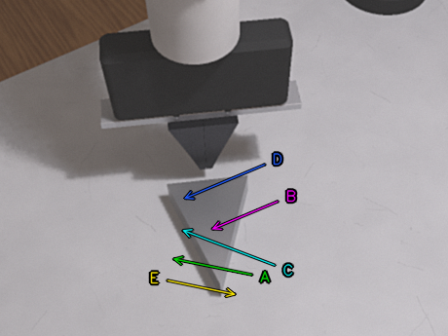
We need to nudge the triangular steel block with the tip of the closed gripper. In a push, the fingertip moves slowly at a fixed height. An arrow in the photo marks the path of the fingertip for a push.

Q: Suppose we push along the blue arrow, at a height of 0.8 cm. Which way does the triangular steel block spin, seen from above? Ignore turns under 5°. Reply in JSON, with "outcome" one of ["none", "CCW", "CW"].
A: {"outcome": "CCW"}
